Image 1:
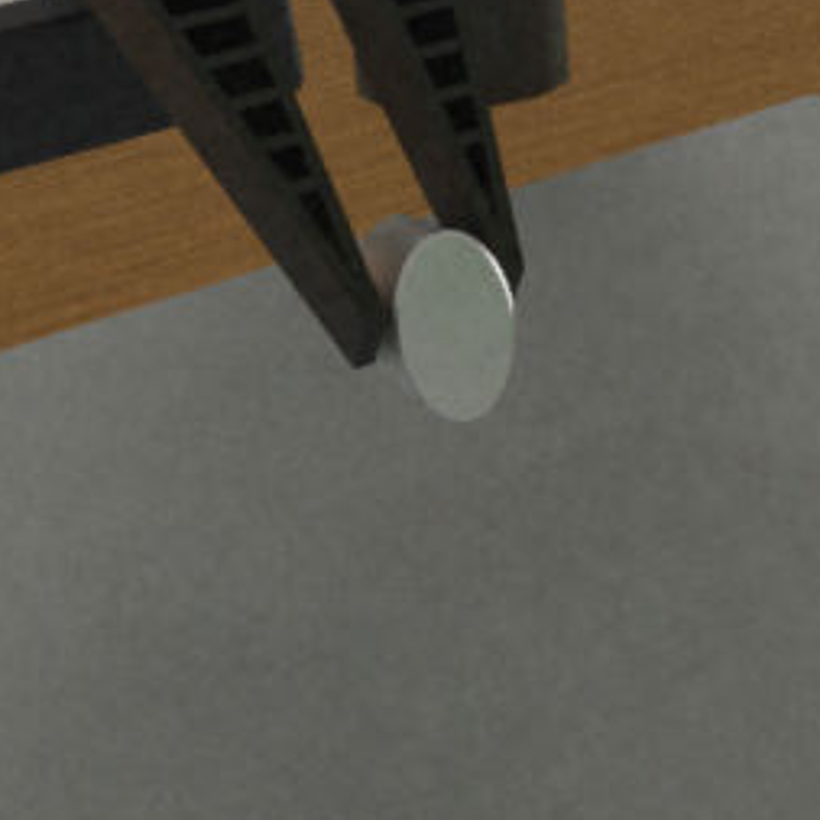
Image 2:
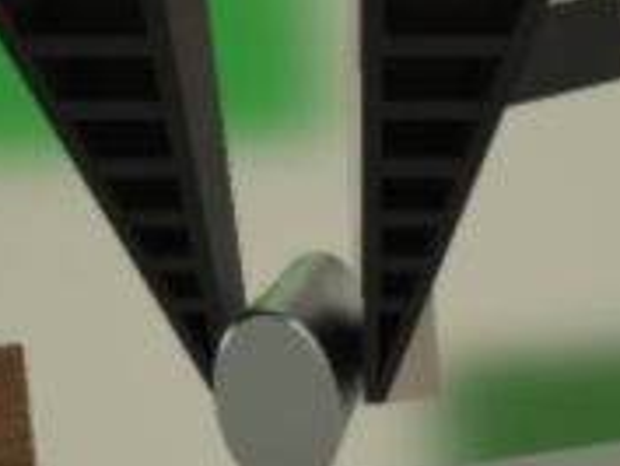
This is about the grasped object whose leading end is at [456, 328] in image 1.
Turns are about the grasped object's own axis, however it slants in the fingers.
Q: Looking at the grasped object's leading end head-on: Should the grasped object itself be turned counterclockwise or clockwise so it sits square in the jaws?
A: counterclockwise

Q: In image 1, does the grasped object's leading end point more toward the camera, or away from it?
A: toward

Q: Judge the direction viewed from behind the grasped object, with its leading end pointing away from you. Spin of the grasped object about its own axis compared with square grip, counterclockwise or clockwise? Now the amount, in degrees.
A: 8° counterclockwise
